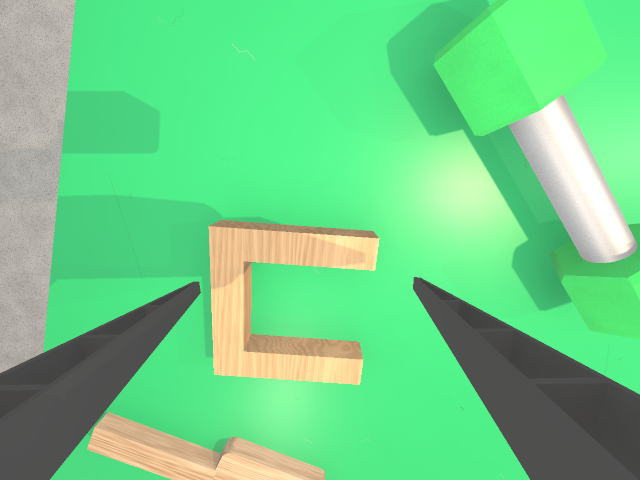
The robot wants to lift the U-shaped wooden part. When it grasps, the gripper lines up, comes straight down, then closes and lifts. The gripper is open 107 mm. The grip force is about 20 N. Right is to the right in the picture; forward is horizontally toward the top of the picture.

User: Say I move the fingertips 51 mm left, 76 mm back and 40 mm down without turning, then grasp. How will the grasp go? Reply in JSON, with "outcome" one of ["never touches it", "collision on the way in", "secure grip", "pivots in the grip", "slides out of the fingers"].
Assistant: {"outcome": "collision on the way in"}
